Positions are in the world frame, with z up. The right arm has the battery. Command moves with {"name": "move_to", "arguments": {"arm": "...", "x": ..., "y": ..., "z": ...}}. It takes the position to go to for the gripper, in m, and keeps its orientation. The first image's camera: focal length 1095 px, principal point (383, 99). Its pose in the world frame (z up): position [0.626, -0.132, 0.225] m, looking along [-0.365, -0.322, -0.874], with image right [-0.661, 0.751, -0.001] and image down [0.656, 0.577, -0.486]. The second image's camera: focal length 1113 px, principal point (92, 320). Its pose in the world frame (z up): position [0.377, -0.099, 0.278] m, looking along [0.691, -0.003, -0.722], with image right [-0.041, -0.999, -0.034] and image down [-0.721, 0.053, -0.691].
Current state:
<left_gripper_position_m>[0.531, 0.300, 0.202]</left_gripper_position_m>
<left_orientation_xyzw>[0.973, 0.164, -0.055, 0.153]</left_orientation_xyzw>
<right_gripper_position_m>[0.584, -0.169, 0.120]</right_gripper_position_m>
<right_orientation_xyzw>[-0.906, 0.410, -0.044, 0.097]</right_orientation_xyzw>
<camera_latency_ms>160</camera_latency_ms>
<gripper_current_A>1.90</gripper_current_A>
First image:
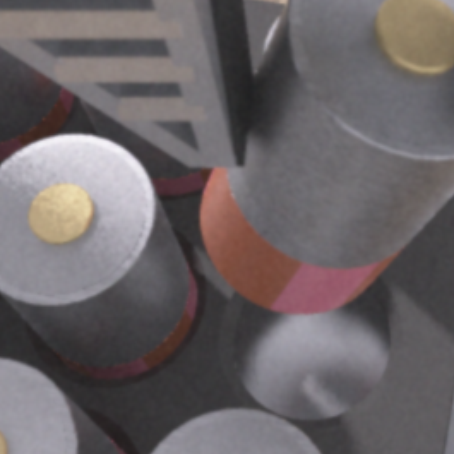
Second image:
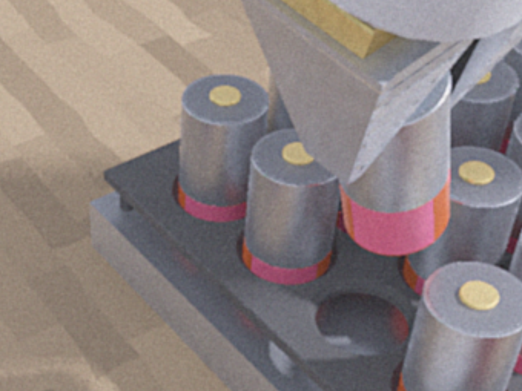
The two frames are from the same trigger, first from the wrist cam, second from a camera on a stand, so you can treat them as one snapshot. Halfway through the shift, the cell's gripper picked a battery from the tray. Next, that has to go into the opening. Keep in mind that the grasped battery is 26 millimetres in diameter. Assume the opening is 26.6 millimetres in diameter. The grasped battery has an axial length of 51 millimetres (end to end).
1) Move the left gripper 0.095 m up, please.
{"name": "move_to", "arguments": {"arm": "left", "x": 0.531, "y": 0.300, "z": 0.297}}

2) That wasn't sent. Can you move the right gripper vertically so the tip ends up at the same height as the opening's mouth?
{"name": "move_to", "arguments": {"arm": "right", "x": 0.584, "y": -0.169, "z": 0.080}}
